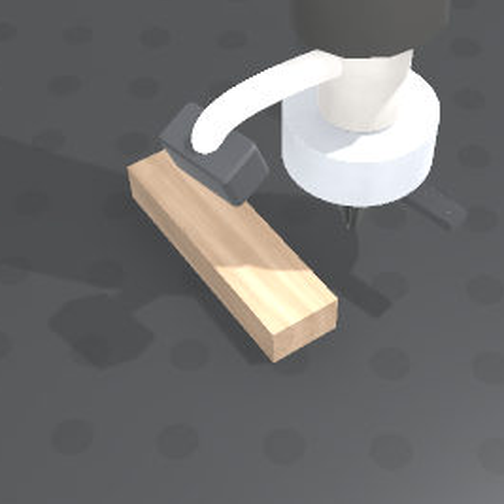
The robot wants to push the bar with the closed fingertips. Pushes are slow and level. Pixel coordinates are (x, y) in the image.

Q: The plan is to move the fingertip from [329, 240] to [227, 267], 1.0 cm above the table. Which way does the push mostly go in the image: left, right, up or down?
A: left

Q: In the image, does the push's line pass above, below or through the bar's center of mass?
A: Below it

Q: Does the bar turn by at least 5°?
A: Yes
